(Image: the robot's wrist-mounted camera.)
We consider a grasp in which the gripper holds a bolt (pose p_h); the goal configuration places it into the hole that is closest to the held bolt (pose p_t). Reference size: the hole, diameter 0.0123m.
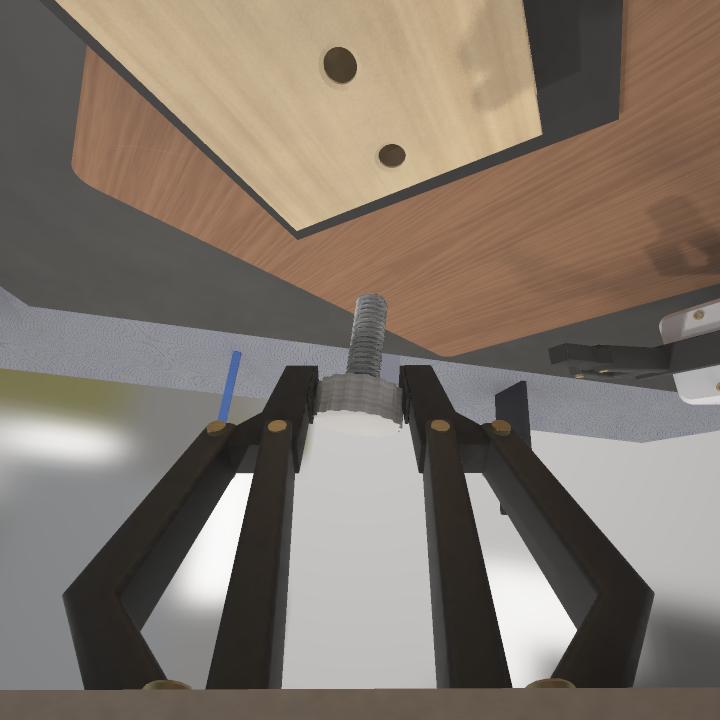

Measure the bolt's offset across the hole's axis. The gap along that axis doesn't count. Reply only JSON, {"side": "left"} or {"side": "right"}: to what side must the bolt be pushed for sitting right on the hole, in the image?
{"side": "right"}
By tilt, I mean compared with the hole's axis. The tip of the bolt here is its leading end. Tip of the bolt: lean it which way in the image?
Left
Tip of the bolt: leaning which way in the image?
Right
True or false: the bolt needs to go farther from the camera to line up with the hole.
True
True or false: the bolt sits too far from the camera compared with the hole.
False
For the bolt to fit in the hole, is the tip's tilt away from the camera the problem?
Yes
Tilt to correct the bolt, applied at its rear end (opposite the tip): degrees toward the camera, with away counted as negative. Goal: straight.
-4°
